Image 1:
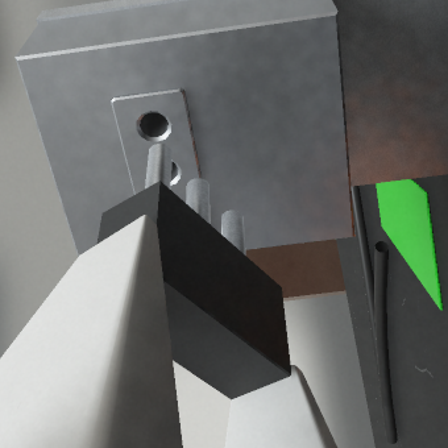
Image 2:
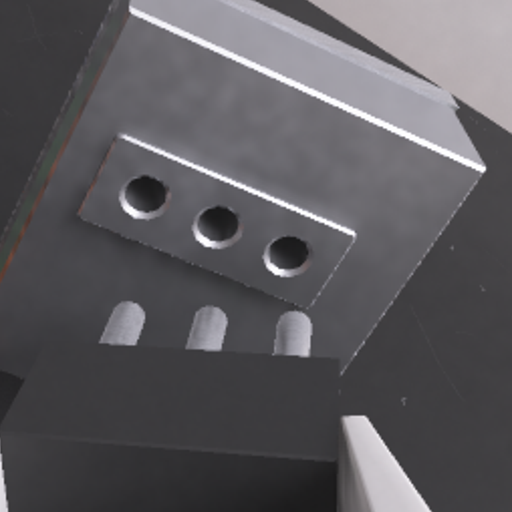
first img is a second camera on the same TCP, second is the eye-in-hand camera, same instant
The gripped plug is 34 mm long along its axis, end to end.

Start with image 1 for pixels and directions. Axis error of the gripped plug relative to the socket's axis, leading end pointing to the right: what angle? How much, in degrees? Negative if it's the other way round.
-2

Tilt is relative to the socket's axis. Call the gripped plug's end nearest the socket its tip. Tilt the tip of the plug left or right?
Right

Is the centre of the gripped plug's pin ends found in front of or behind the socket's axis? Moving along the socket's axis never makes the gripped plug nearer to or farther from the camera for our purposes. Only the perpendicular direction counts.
in front

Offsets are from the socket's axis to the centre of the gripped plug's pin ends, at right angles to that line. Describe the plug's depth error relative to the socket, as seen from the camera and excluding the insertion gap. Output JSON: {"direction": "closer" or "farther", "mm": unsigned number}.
{"direction": "closer", "mm": 4.8}

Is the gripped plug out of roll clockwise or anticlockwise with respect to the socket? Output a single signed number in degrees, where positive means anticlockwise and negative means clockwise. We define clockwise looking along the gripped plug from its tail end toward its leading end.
+28

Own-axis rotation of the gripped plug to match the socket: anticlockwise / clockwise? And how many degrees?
clockwise, 28°

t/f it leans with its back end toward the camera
false

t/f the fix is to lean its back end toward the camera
true
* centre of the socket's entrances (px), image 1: [164, 172]
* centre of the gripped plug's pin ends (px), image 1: [198, 186]
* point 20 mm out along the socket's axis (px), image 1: [156, 231]
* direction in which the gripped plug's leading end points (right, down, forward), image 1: [-0.02, -0.58, 0.82]
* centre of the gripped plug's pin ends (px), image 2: [210, 320]
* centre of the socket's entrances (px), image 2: [218, 227]
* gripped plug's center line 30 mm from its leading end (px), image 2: [172, 466]
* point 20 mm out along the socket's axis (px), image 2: [220, 310]
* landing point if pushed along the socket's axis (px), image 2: [210, 275]
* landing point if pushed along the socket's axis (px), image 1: [199, 157]

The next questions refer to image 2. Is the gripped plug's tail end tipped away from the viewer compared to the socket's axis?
no

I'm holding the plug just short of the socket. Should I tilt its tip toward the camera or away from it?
Toward the camera.
